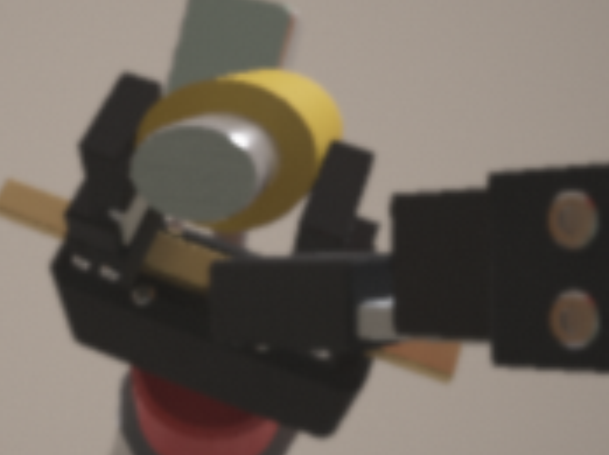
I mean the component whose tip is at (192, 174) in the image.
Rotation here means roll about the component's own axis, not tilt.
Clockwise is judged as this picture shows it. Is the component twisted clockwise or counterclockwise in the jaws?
counterclockwise
